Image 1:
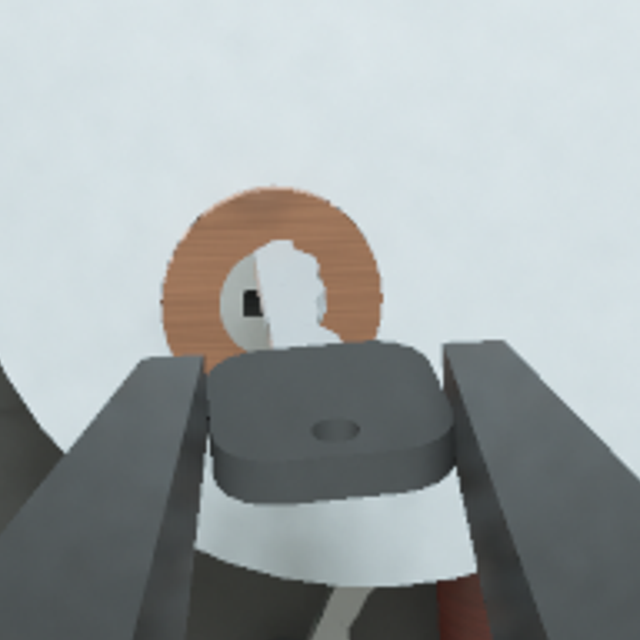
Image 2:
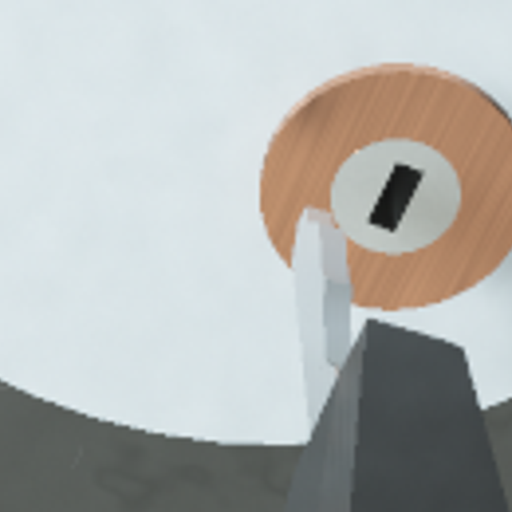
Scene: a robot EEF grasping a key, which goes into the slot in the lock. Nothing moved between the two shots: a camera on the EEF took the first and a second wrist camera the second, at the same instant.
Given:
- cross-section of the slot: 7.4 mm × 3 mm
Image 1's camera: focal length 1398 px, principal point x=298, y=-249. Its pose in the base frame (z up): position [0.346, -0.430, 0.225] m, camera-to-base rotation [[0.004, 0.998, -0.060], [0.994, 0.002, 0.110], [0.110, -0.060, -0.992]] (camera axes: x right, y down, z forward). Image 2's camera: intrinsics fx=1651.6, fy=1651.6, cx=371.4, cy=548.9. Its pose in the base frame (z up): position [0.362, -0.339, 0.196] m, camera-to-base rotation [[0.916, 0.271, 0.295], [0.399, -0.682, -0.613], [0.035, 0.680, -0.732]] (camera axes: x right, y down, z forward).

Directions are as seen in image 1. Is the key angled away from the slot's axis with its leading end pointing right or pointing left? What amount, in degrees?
Right, 1 degree
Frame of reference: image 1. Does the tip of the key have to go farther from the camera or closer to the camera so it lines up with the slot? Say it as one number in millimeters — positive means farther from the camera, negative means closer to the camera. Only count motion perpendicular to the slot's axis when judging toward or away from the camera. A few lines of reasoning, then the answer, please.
Image 1: leading end at x=281, y=251, slot at x=273, y=302
Image 2: leading end at x=314, y=218, slot at x=395, y=197
Let g be the gap along the axis, d the offset away from image 1's camera, and s the offset to the right in image 1
s ≈ 2.7 mm
In image 1 it looks -4.9 mm out along the axis: 0.32 g + 0.95 d - 0.02 s = -4.9
In image 2 it looks 1.2 mm out along the axis: 0.51 g + 0.17 d - 0.84 s = 1.2
Solving: g = 9.6 mm, d = -8.3 mm
=> 8.3
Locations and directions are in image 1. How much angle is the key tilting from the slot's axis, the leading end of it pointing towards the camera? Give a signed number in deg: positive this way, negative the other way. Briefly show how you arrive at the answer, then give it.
If it were straight, the key would be seen about 17° from end-on
It's seen about 21° from end-on
Its rear end leans 21 - 17 = 4° farther from the camera, so its leading end points closer to the camera
=> 4
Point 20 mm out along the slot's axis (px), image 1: x=290, y=364
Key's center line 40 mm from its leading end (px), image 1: x=327, y=419
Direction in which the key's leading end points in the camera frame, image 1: [-0.11, -0.01, 0.99]
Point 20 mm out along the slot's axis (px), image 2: x=405, y=314
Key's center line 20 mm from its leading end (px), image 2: x=331, y=349
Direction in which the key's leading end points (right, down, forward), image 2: [-0.10, -0.70, 0.71]
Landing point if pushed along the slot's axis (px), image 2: x=313, y=166
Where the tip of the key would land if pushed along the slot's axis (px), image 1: x=274, y=228
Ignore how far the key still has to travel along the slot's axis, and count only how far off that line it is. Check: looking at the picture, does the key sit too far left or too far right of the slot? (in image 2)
Too far left
